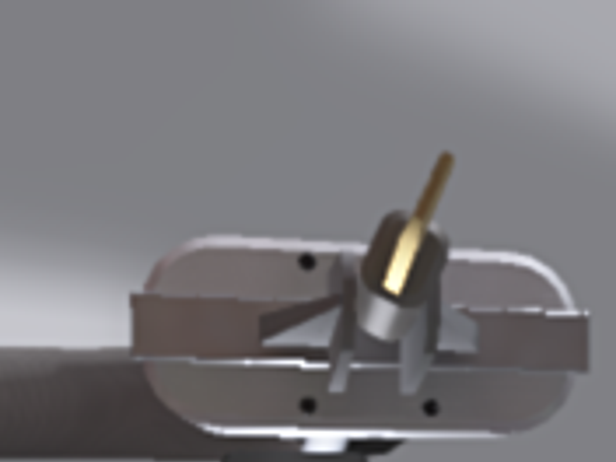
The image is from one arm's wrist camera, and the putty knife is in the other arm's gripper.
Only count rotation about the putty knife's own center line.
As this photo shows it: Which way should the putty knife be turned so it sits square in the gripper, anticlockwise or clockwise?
anticlockwise

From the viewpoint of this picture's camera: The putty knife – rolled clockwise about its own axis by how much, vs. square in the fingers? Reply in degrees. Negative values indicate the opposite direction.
24.7
